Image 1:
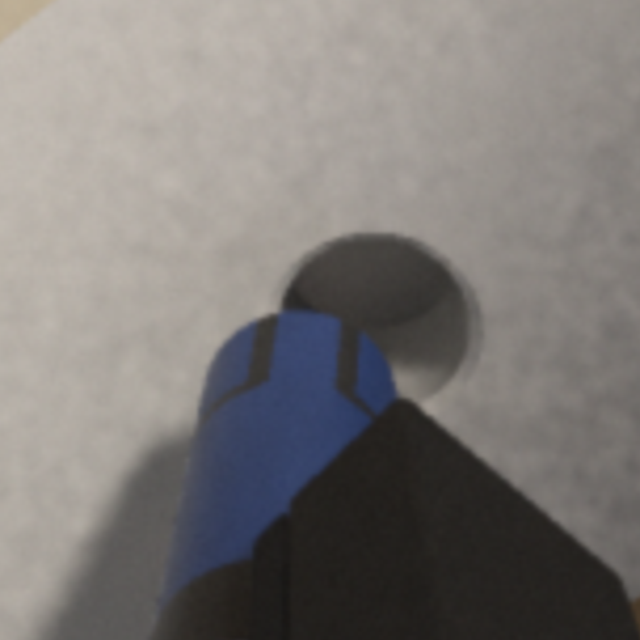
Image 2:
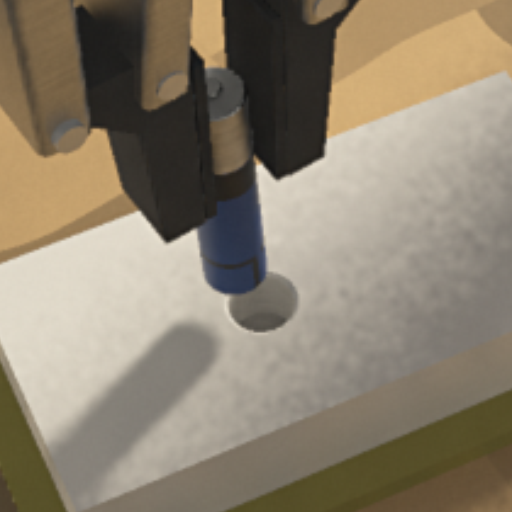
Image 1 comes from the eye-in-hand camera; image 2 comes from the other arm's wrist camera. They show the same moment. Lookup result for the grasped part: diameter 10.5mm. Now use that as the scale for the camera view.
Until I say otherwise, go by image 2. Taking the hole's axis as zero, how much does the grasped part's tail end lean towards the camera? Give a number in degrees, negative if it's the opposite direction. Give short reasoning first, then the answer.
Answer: Tip at (235, 270)
30 mm back along its center line: (219, 154)
If it were straight, that would be at (224, 157)
The difference has a component of 3.9 px away from the camera
At about 5.27 px/mm, that's 3.9 / 5.27 = 0.7 mm
Its tail end leans asin(0.7 / 30) = 1° that way, so its tip points towards the camera
Answer: -1
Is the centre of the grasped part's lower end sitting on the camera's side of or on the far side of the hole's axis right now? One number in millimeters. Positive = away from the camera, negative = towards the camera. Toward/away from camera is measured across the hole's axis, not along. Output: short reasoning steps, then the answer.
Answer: Image 2: tip at (235, 270), hole at (261, 301)
Image 1: tip at (300, 397), hole at (373, 333)
Let g be the gap along the axis, d the offset away from image 2's camera, and s the offset to the right in image 2
s ≈ -3.8 mm
In image 2 it looks 5.5 mm out along the axis: 0.55 g + 0.83 d + 0.01 s = 5.5
In image 1 it looks 3.4 mm out along the axis: 0.44 g - 0.86 d - 0.26 s = 3.4
Solving: g = 8.1 mm, d = 1.3 mm
Answer: 1.3
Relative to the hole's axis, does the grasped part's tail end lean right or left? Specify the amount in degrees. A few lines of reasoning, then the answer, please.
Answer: Tip at (235, 270)
30 mm back along its center line: (219, 154)
If it were straight, that would be at (224, 157)
The difference has a component of 4.8 px left
At about 6.71 px/mm, that's 4.8 / 6.71 = 0.7 mm
Its tail end leans asin(0.7 / 30) = 1° that way, so its tip points right
Answer: 1° left
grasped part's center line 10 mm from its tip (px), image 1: (289, 490)
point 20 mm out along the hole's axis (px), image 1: (376, 517)
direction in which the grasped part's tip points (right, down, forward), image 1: [0.06, -0.31, 0.95]
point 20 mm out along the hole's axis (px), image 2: (255, 232)
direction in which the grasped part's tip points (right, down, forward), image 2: [0.05, 0.57, 0.82]
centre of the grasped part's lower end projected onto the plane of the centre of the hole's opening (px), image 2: (238, 297)
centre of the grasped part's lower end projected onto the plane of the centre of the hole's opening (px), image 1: (303, 330)
